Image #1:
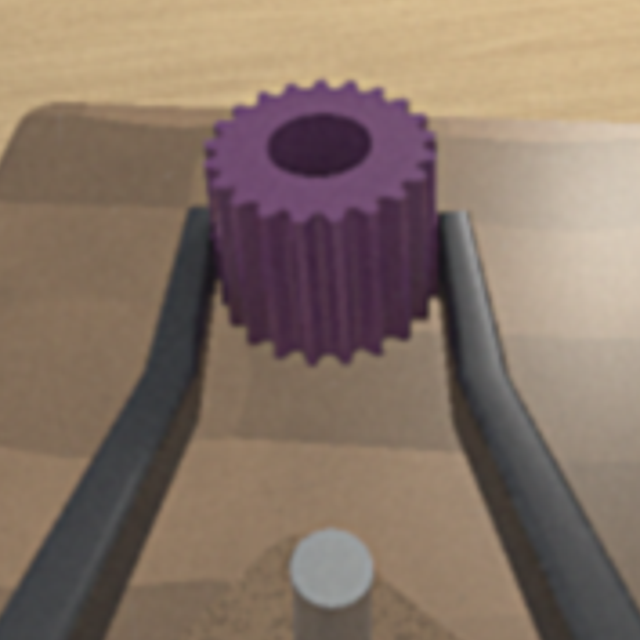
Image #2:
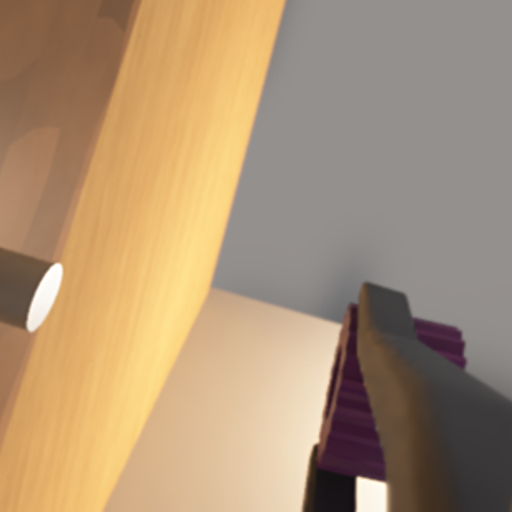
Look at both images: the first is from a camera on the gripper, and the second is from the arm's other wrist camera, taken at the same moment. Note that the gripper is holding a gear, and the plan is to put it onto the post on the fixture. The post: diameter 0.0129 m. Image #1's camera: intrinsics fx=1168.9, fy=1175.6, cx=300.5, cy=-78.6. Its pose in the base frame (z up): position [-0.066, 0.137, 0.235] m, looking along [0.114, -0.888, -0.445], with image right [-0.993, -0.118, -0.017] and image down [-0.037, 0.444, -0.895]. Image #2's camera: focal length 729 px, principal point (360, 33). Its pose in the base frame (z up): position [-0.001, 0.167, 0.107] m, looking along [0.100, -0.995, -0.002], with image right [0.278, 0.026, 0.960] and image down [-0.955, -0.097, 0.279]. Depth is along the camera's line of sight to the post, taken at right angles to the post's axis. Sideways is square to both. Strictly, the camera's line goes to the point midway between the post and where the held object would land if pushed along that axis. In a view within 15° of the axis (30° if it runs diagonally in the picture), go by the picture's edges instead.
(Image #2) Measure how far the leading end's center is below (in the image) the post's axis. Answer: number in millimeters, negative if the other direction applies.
0.0
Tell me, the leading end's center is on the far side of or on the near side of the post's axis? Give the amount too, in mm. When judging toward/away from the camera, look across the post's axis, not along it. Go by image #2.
0.0 mm
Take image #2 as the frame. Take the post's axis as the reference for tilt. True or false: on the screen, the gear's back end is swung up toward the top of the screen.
True
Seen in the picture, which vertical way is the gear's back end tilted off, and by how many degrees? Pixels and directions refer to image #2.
Up, 3°
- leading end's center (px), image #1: (329, 281)
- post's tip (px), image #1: (331, 566)
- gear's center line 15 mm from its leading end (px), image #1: (322, 192)
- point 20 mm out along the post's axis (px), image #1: (331, 479)
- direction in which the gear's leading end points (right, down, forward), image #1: [0.07, 0.90, 0.43]
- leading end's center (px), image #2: (333, 381)
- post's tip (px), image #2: (45, 297)
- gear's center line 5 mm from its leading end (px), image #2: (358, 387)
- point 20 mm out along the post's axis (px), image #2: (142, 325)
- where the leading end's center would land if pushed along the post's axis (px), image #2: (45, 297)
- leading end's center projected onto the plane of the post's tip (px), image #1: (331, 567)
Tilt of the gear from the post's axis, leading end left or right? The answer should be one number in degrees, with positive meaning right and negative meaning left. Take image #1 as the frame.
3
